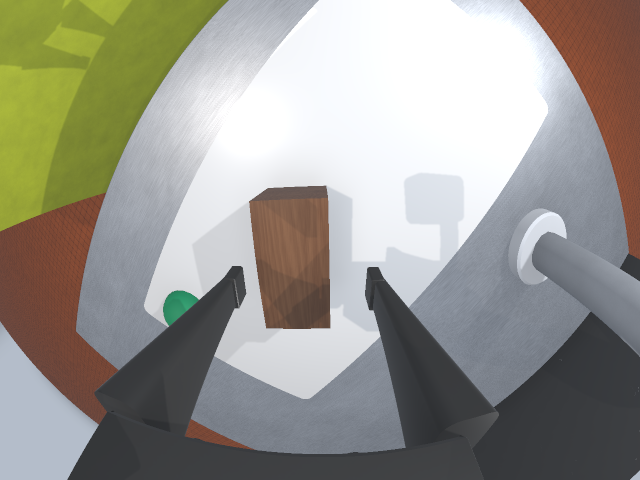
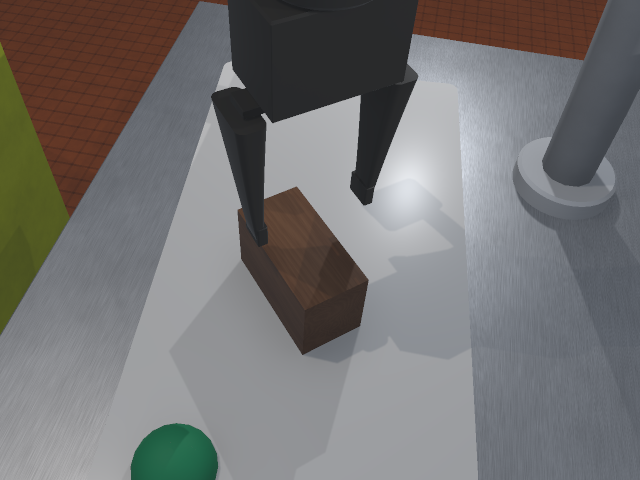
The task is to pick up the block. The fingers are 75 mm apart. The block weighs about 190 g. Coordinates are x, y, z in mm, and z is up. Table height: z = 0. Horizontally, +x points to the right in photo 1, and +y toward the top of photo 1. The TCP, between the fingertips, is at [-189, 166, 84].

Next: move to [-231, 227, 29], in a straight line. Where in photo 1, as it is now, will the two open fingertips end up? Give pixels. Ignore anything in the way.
[207, 176] and [301, 172]

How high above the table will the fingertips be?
29 mm

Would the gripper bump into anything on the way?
Yes.
